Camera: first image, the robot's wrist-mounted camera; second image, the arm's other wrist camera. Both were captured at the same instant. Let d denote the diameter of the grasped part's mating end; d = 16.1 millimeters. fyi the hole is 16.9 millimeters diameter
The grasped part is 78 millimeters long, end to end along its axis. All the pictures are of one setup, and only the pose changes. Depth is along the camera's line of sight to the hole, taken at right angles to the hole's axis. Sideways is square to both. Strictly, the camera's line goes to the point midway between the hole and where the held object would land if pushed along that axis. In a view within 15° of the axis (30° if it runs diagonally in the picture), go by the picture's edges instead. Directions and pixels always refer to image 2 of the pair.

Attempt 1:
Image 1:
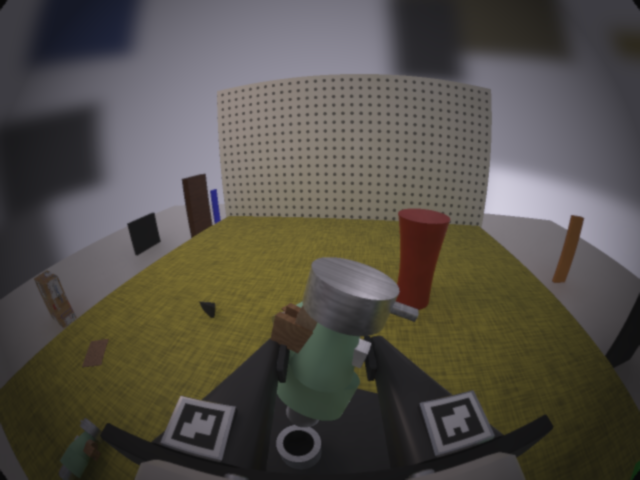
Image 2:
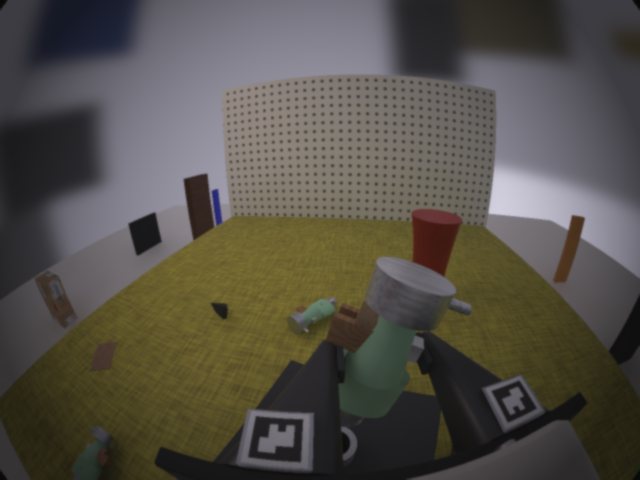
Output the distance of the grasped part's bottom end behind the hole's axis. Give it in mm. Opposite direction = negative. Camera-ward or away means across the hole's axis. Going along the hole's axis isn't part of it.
+3
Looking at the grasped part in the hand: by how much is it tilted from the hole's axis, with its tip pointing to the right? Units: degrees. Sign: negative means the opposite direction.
-15
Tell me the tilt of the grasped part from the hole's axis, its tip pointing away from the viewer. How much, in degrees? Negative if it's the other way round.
-8
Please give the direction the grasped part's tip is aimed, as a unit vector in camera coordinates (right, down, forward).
[-0.26, 0.93, 0.26]
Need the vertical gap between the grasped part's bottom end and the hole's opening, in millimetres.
31

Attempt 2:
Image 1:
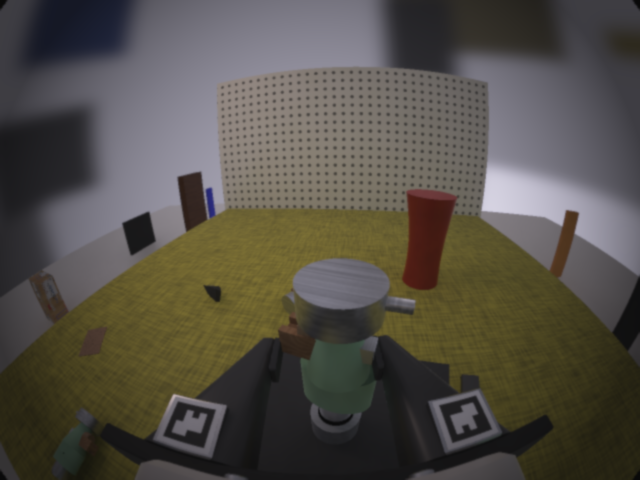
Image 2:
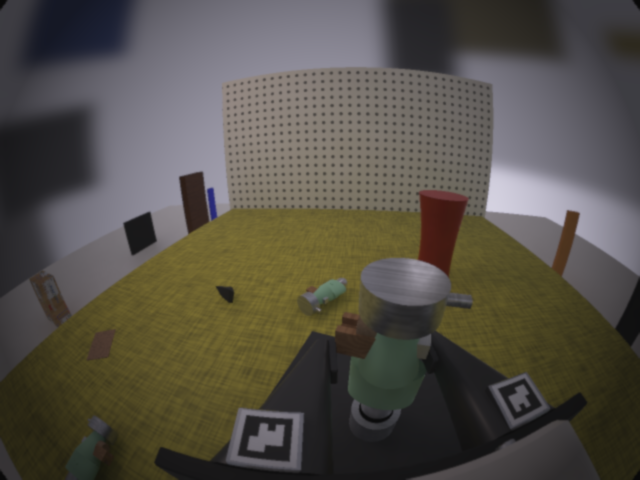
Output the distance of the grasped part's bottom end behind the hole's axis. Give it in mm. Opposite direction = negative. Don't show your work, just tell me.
0
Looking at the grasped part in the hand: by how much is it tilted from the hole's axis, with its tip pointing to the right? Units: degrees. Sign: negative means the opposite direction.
0
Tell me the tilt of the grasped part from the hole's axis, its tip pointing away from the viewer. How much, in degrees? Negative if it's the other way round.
0
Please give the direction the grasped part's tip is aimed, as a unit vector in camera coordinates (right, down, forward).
[0.02, 0.93, 0.37]
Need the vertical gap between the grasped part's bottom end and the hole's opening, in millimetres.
0

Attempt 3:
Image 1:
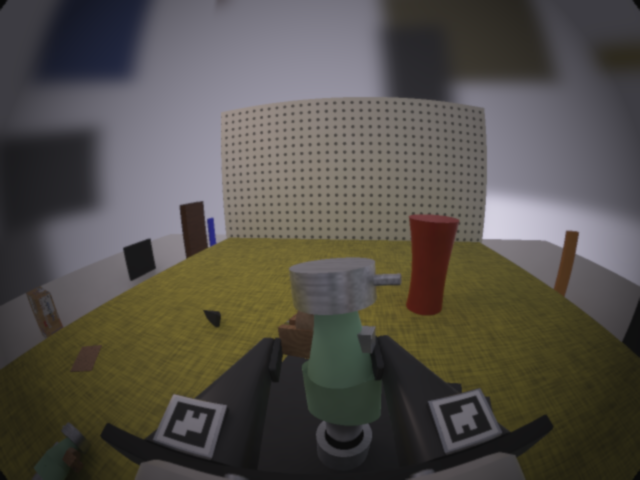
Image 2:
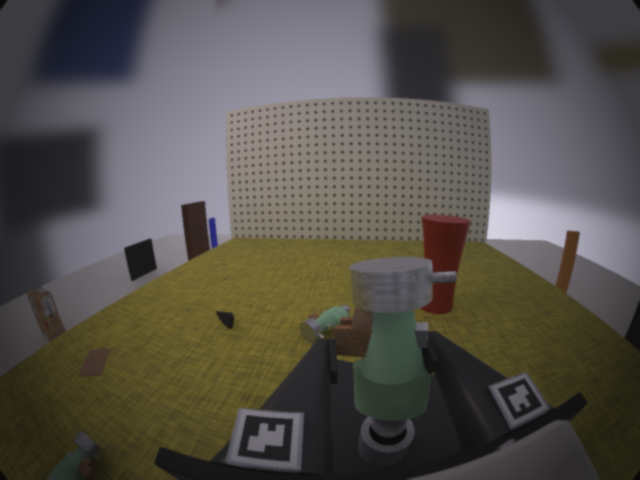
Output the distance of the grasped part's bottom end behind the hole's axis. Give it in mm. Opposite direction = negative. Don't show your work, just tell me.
0
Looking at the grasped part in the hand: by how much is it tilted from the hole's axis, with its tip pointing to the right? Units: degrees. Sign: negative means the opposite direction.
+8
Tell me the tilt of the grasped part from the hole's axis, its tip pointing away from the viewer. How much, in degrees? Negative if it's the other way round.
-8
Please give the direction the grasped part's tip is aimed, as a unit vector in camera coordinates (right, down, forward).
[0.09, 0.99, 0.05]
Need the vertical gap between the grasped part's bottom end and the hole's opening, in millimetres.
1

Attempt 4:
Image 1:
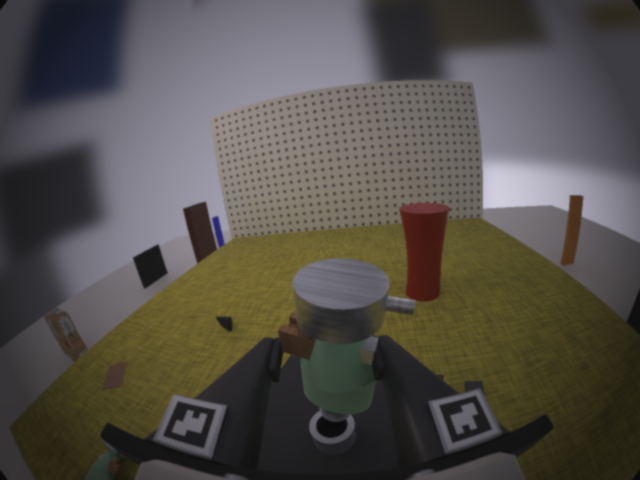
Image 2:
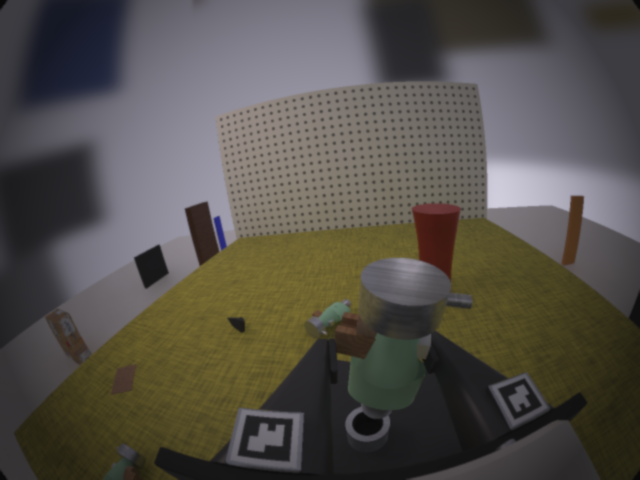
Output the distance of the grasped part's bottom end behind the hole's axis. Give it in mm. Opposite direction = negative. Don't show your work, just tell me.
-2
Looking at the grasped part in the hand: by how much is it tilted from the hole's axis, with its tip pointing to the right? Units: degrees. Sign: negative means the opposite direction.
-7
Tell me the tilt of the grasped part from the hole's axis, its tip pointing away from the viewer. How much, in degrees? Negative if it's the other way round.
+3
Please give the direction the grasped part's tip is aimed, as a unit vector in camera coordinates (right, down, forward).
[0.02, 0.93, 0.37]
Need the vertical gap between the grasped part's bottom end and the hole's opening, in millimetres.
20

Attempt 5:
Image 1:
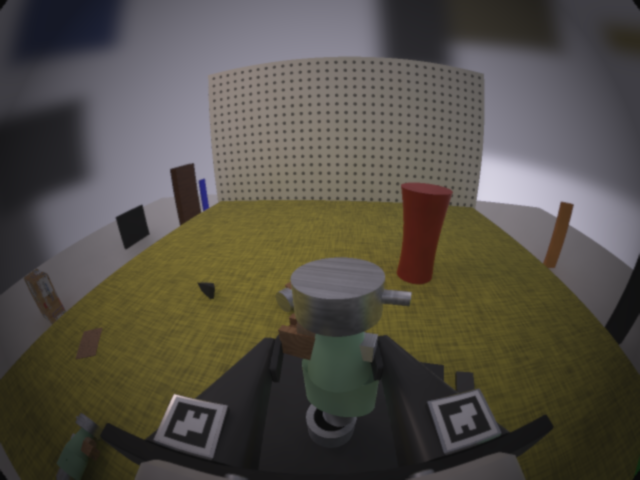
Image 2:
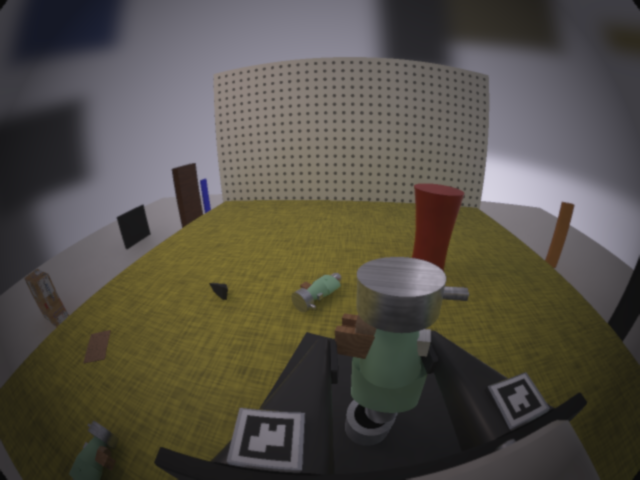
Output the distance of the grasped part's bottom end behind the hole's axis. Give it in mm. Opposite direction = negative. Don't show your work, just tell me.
0
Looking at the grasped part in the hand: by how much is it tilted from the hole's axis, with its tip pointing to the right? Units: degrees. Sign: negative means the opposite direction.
+5
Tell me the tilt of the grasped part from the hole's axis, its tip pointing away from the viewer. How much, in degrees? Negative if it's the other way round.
-6
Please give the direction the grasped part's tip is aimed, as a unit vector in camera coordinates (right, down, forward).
[0.05, 0.95, 0.30]
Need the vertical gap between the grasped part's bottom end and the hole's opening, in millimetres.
4
